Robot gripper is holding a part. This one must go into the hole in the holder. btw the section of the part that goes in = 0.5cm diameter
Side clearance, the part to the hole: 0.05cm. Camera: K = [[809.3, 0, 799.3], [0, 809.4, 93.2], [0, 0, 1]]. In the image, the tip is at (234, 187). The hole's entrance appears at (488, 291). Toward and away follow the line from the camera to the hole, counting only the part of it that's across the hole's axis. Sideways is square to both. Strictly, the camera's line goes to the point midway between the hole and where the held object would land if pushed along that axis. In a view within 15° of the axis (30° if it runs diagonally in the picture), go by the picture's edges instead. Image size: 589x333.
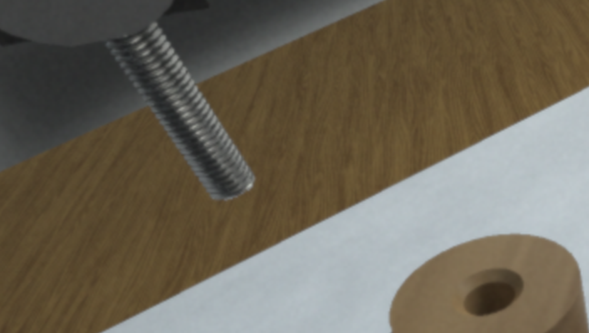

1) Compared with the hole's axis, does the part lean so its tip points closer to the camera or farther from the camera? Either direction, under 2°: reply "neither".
neither

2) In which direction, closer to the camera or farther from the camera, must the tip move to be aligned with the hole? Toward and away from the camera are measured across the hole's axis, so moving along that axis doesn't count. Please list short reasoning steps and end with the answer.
Tip at (234, 187), hole at (488, 291)
Gap along the axis ≈ 11.1 mm
Pushed straight in, it lands at (262, 258)
Its miss has a component of 104.4 px farther from the camera
Scale that way ≈ 4.81 px/mm
Offset = 104.4 / 4.81 = 21.7 mm
So: Closer

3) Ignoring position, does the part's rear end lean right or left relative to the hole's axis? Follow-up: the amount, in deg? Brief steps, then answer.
Tip at (234, 187)
20 mm back along its center line: (139, 46)
If it were straight, that would be at (173, 37)
The difference has a component of 35.1 px left
At about 11.53 px/mm, that's 35.1 / 11.53 = 3.0 mm
Its rear end leans asin(3.0 / 20) = 9° that way, so its tip points right
So: 9° left

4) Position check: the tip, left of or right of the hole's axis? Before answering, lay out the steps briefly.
Tip at (234, 187), hole at (488, 291)
Gap along the axis ≈ 11.1 mm
Pushed straight in, it lands at (262, 258)
Its miss has a component of 204.5 px left
Scale that way ≈ 9.24 px/mm
Offset = 204.5 / 9.24 = 22.1 mm
So: Left

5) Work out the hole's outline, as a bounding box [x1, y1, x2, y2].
[461, 274, 513, 308]

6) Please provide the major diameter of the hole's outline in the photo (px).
54

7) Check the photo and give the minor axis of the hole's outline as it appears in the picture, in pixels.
32

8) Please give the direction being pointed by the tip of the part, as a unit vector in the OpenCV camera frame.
[0.11, 0.82, 0.56]
